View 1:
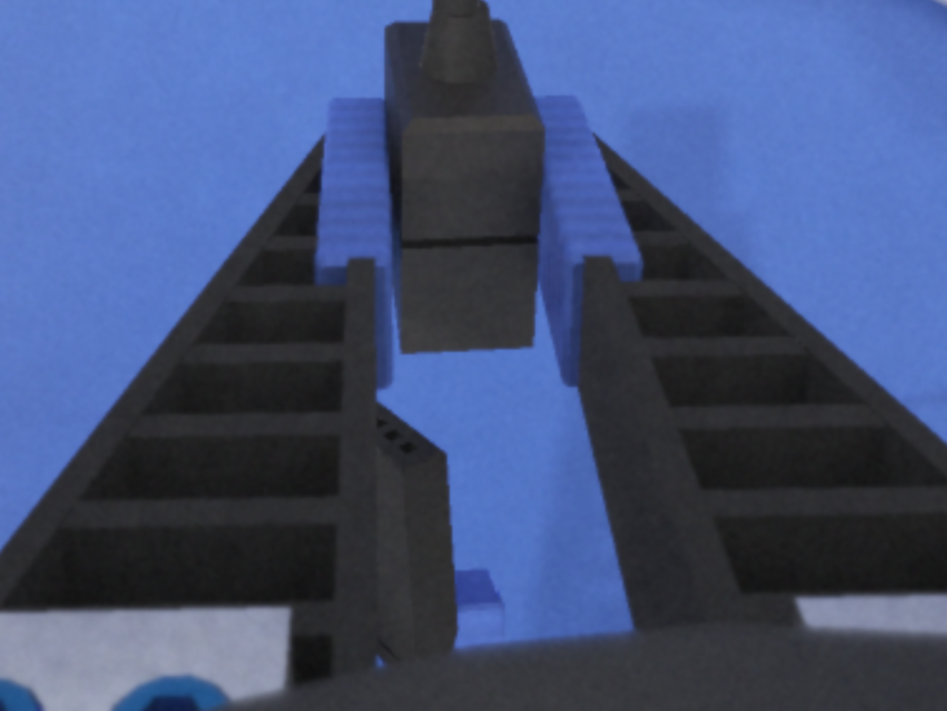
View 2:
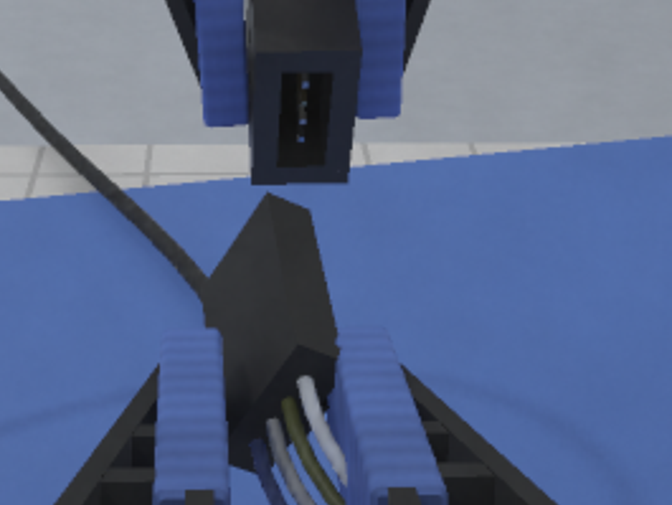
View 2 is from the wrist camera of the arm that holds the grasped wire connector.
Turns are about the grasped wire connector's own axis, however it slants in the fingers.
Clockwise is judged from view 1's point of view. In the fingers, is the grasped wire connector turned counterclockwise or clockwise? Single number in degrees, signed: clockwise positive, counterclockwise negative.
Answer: -28.7

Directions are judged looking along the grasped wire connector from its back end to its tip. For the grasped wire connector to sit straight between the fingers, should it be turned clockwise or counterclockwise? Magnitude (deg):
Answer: Counterclockwise, 28.7°

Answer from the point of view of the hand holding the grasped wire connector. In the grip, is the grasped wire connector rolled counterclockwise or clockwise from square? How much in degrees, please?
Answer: Clockwise, 28.7°
